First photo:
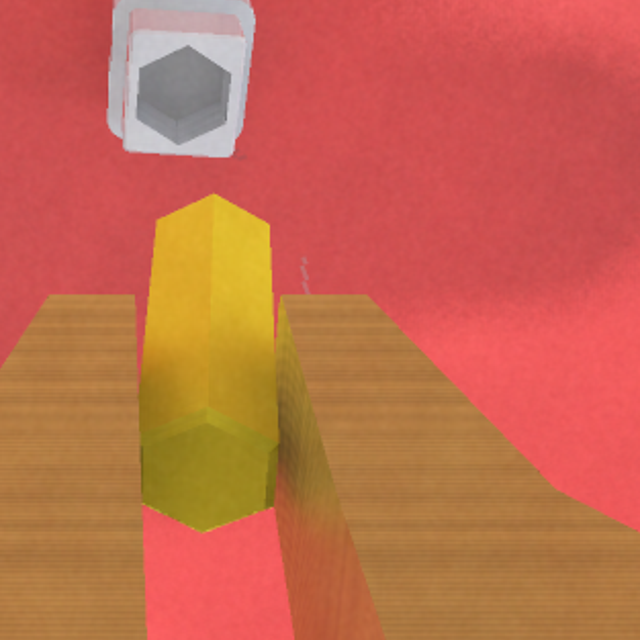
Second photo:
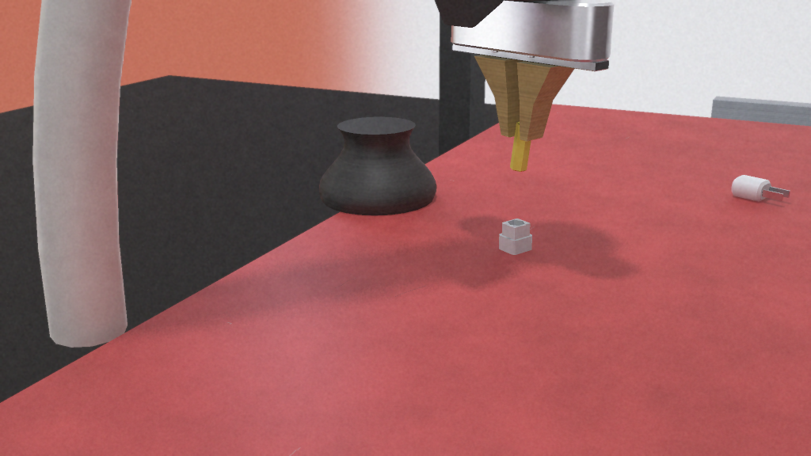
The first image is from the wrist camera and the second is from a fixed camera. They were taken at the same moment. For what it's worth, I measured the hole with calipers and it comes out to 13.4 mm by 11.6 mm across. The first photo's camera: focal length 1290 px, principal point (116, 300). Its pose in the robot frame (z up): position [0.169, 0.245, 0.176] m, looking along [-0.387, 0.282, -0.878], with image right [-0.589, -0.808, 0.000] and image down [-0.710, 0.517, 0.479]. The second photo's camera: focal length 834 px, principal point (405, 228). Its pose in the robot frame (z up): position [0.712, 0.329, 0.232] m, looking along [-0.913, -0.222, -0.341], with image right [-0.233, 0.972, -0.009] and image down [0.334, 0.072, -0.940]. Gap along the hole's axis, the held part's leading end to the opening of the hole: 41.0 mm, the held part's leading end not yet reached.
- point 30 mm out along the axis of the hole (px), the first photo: (196, 192)
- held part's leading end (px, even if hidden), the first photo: (211, 246)
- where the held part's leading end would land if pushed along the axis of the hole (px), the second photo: (516, 222)
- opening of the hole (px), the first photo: (183, 96)
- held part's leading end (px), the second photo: (518, 169)
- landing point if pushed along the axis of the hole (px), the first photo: (190, 103)
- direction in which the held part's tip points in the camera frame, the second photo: [-0.09, 0.93, 0.35]
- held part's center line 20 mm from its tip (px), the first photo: (208, 363)
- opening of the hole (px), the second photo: (516, 222)
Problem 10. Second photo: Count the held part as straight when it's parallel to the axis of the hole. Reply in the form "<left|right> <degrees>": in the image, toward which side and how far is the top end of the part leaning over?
right 6.0
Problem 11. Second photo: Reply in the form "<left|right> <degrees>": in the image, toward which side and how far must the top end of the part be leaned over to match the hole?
left 6.0
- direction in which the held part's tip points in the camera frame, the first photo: [0.08, -0.54, 0.84]
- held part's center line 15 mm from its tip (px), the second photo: (521, 150)
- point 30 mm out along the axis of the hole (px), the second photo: (517, 184)
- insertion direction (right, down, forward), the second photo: [0.01, 0.94, 0.34]
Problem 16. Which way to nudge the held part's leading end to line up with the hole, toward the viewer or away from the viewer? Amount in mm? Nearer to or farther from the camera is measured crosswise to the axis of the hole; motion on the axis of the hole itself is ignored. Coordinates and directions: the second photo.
1.3 mm toward
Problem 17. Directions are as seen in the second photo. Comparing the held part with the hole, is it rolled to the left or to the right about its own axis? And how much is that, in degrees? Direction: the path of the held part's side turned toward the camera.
3.8° right
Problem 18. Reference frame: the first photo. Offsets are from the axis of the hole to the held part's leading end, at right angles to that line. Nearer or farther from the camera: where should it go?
nearer
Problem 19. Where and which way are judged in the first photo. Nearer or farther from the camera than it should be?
farther
